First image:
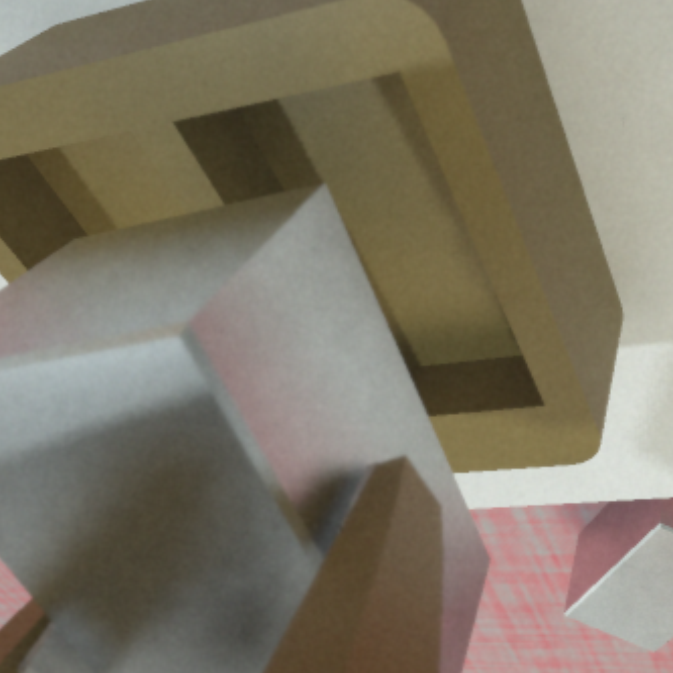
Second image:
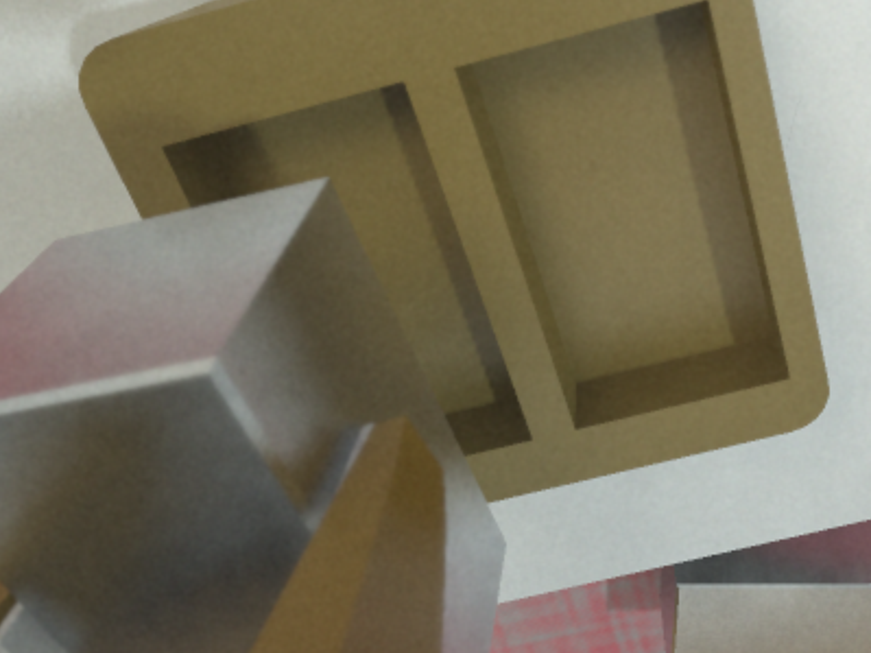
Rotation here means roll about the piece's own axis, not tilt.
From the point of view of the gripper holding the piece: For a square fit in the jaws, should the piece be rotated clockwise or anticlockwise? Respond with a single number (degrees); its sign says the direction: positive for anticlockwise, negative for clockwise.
8
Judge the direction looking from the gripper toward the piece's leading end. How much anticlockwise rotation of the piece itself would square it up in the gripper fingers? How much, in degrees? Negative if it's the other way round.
8
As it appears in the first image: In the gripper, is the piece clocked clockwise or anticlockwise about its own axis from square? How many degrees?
clockwise, 8°
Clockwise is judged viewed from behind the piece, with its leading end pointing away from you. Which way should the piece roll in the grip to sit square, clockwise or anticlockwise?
anticlockwise
